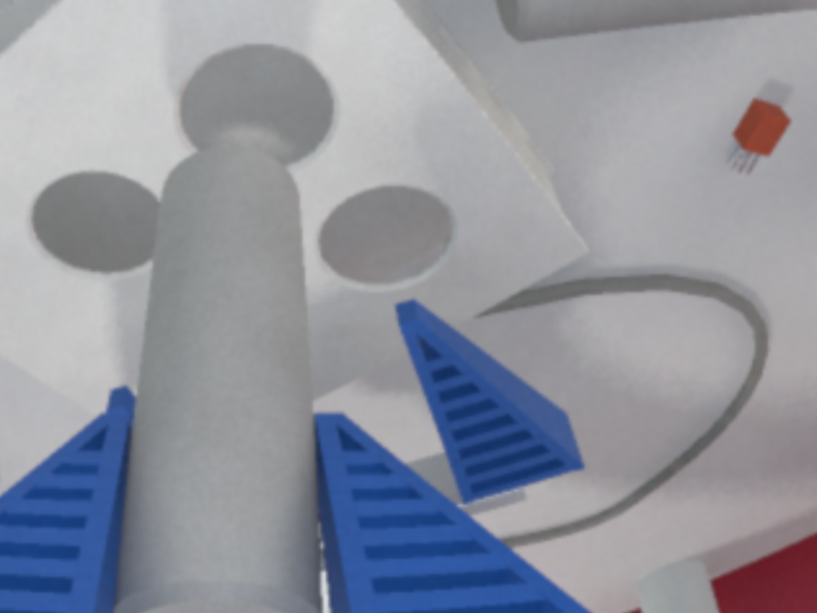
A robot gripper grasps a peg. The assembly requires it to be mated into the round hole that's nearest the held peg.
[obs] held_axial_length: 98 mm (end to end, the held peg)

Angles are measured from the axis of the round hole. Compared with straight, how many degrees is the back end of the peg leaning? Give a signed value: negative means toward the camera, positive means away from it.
-2°

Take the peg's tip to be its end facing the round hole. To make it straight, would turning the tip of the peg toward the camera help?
Yes

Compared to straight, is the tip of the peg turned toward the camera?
No

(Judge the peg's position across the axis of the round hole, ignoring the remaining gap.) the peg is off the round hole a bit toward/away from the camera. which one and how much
away, 8.2 mm

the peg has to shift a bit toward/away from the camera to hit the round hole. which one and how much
toward, 8.2 mm

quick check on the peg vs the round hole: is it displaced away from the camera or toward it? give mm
away from the camera, 8.2 mm

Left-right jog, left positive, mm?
-6.2 mm

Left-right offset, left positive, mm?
6.2 mm
